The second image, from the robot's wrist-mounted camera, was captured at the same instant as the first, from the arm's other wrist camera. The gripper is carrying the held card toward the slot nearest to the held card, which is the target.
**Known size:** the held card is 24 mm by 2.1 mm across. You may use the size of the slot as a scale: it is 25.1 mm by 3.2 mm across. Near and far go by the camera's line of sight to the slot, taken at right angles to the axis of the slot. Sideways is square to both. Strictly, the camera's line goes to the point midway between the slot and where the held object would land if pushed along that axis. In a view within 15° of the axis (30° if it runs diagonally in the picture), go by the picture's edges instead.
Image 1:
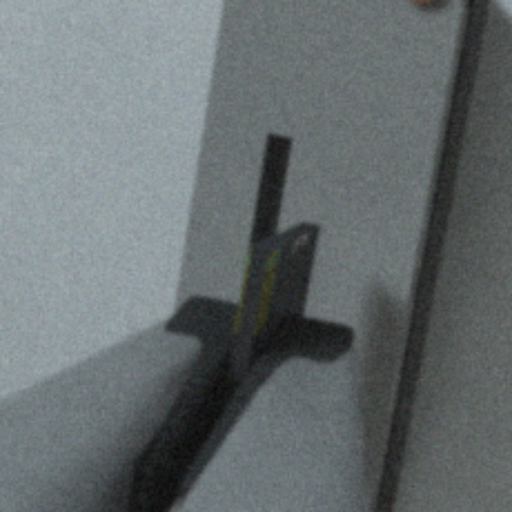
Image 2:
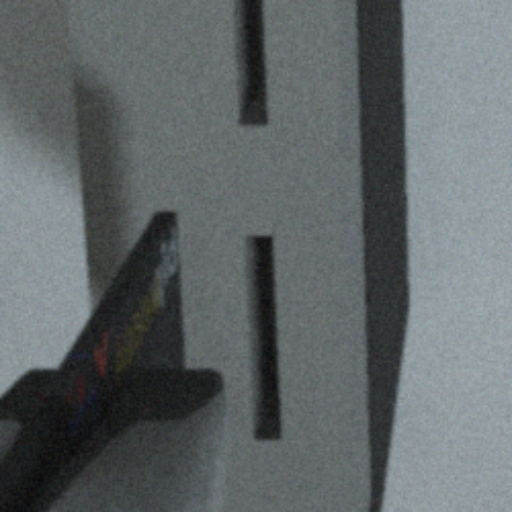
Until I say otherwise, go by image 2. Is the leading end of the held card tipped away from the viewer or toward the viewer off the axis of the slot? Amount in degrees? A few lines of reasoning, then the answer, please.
If it were straight, the held card would be seen about 32° from end-on
It's seen about 33° from end-on
Its rear end leans 33 - 32 = 1° away from the viewer, so its leading end points toward the viewer
Final answer: Toward, 1°

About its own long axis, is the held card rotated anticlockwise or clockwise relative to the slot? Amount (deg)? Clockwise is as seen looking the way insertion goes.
Clockwise, 1°

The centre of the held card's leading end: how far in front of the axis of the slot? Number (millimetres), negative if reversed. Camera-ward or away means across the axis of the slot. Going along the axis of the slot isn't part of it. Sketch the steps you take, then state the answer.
Image 2: leading end at (173, 318), slot at (263, 339)
Image 1: leading end at (294, 321), slot at (263, 233)
Let g be the gap along the axis, d the offset away from image 2's camera, and s the offset to the right in image 2
s ≈ -9.8 mm
In image 2 it looks 0.8 mm out along the axis: 0.52 g + 0.85 d + 0.06 s = 0.8
In image 1 it looks 2.1 mm out along the axis: 0.21 g - 0.88 d + 0.43 s = 2.1
Solving: g = 10.4 mm, d = -4.7 mm
Final answer: 4.7
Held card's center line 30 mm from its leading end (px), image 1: (242, 368)
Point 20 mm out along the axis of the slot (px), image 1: (229, 252)
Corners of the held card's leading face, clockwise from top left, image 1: (303, 221), (320, 225), (284, 418), (267, 415)
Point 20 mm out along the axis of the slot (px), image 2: (224, 447)
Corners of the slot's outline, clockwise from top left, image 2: (244, 235), (273, 235), (281, 440), (254, 440)
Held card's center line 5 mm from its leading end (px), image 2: (160, 344)
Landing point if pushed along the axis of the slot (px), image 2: (197, 271)
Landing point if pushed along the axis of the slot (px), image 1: (307, 307)
